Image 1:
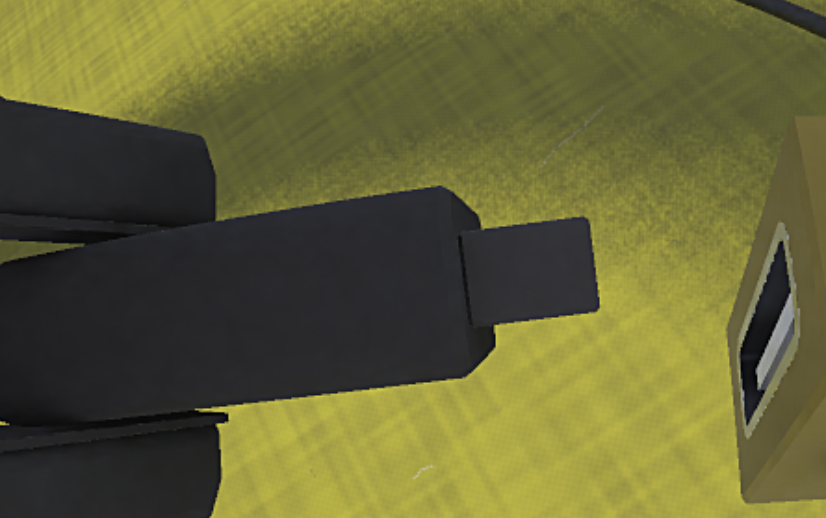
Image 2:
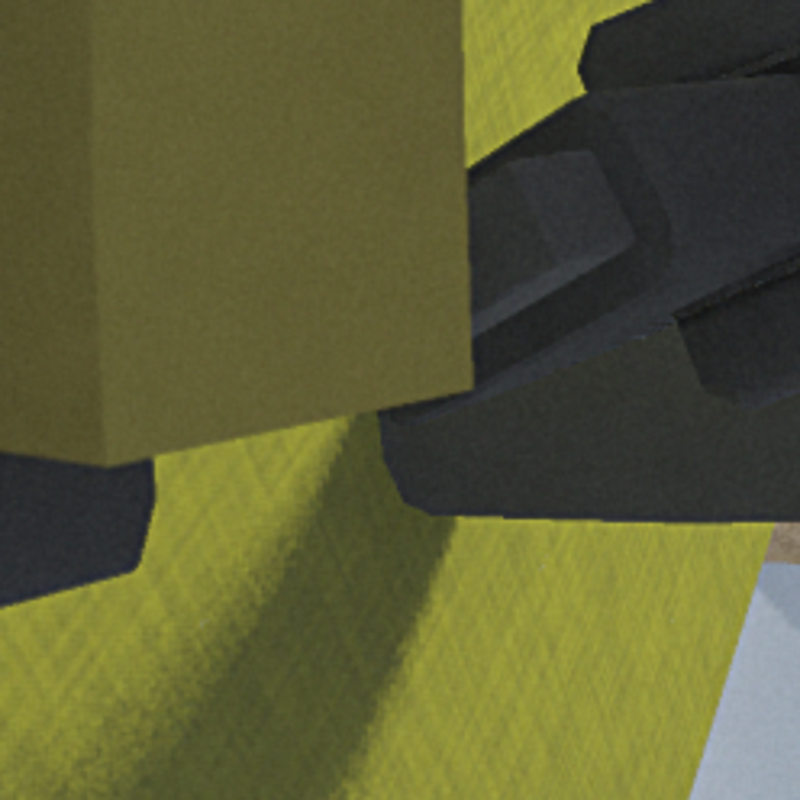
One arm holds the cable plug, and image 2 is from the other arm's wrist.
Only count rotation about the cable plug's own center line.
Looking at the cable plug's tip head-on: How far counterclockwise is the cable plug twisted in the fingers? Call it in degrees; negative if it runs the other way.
2
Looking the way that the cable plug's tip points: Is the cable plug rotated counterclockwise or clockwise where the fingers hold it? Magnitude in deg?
2° clockwise
